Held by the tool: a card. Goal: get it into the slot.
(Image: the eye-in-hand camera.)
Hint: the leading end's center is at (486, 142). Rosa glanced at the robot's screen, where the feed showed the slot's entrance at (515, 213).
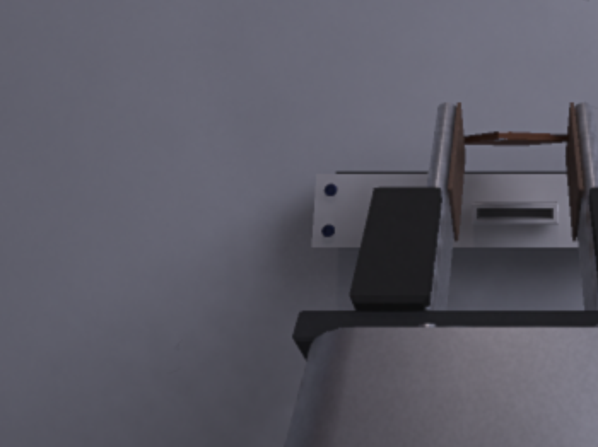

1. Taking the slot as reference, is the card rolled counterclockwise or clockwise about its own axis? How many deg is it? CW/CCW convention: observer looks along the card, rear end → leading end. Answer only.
0 deg
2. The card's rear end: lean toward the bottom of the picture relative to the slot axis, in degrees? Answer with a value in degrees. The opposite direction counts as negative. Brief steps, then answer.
Leading end at (486, 142)
30 mm back along its center line: (534, 137)
If it were straight, that would be at (481, 133)
The difference has a component of 2.0 px toward the bottom of the picture
At about 3.67 px/mm, that's 2.0 / 3.67 = 0.5 mm
Its rear end leans asin(0.5 / 30) = 1° that way, so its leading end points toward the top of the picture
So: 1
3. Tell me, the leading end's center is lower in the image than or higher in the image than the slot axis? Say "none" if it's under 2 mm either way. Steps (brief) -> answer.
Leading end at (486, 142), slot at (515, 213)
Gap along the axis ≈ 8.4 mm
Pushed straight in, it lands at (488, 143)
Its miss has a component of 70.0 px toward the top of the picture
Scale that way ≈ 3.05 px/mm
Offset = 70.0 / 3.05 = 23.0 mm
So: Higher
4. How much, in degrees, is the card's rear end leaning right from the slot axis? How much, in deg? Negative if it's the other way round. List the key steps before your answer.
Leading end at (486, 142)
30 mm back along its center line: (534, 137)
If it were straight, that would be at (481, 133)
The difference has a component of 52.6 px right
At about 3.66 px/mm, that's 52.6 / 3.66 = 14.4 mm
Its rear end leans asin(14.4 / 30) = 29° that way, so its leading end points left
So: 29
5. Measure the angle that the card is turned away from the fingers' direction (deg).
57 deg
